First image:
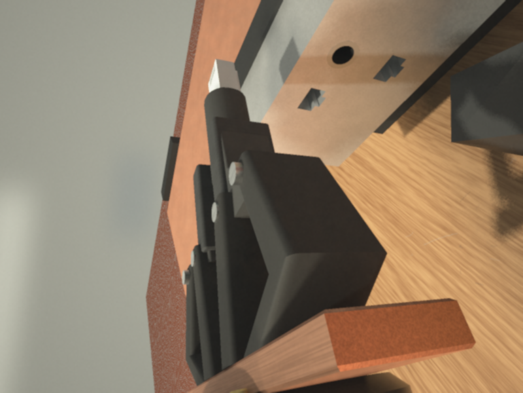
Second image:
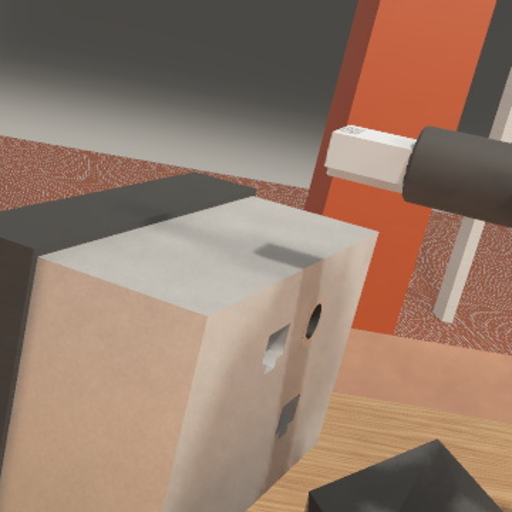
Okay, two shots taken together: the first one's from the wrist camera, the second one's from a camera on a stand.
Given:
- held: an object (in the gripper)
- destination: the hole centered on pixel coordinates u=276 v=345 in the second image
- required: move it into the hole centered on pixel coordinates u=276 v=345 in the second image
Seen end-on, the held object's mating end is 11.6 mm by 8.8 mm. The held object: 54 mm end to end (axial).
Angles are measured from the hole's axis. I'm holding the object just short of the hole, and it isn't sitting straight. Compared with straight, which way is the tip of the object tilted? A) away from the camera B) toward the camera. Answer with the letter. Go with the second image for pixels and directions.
B

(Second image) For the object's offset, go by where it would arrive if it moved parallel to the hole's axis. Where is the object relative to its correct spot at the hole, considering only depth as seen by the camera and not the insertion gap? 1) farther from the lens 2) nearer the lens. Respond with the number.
2

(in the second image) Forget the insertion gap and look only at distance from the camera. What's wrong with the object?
Too close to the camera.

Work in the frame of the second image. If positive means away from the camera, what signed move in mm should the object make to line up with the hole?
+6.4 mm

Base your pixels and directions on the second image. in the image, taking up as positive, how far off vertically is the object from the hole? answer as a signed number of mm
+41.0 mm

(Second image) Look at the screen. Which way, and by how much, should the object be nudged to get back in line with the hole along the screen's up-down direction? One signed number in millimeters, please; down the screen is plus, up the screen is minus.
+41.0 mm
